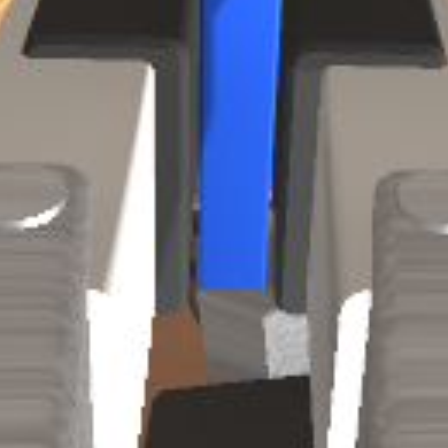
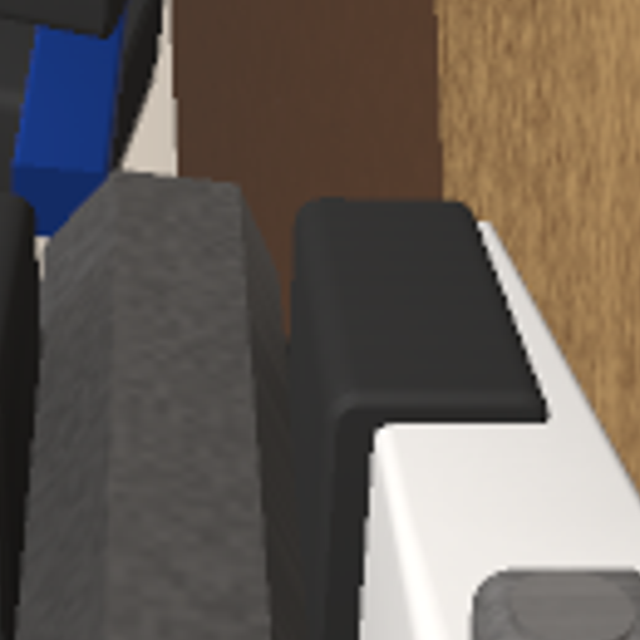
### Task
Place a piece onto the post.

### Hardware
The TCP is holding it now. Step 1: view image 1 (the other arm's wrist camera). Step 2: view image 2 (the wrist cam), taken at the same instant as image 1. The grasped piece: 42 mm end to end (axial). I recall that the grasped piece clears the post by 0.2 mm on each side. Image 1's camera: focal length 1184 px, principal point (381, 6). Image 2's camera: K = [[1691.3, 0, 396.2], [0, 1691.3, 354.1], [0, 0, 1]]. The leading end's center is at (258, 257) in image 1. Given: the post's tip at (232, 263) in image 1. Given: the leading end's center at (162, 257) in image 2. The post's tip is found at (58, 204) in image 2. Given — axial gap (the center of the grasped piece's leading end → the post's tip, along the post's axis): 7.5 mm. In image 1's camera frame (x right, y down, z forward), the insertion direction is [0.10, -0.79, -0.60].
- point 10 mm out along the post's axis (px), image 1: (230, 329)
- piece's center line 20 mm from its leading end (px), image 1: (268, 364)
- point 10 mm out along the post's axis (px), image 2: (44, 304)
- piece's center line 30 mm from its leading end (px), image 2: (166, 605)
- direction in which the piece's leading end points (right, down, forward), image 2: [-0.11, -0.64, 0.76]
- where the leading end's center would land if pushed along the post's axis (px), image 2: (168, 184)
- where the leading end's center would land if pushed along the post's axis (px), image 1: (261, 208)
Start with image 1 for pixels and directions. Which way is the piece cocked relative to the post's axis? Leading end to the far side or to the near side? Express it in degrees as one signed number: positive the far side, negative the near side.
-3
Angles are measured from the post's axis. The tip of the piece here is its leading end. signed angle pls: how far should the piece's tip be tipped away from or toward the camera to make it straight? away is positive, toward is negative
+3°
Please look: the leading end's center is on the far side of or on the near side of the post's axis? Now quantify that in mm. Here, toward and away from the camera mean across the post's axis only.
far side, 7.4 mm
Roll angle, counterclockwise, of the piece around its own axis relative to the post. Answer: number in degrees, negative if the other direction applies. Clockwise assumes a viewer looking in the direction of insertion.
26
